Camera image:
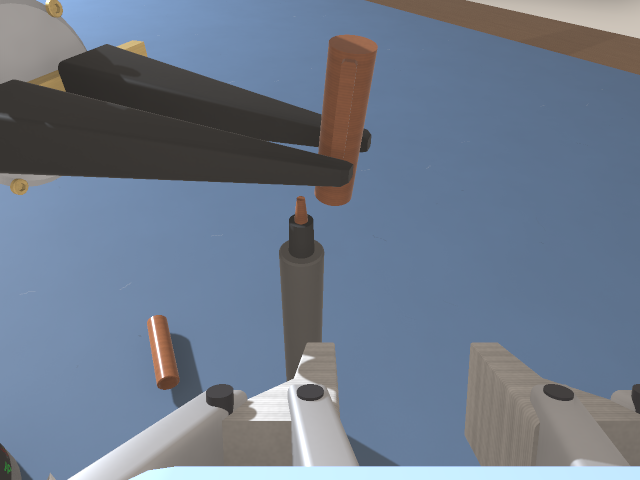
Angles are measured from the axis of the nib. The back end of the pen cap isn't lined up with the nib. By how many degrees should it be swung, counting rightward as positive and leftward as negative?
-4°

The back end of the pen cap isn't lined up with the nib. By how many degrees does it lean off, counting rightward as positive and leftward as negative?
+4°

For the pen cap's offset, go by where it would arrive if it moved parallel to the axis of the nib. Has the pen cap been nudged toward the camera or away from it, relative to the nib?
Away from it

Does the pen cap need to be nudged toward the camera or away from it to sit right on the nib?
Toward it

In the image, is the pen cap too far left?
No

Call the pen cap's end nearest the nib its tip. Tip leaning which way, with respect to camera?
Away from the camera.

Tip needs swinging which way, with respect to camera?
Toward the camera.
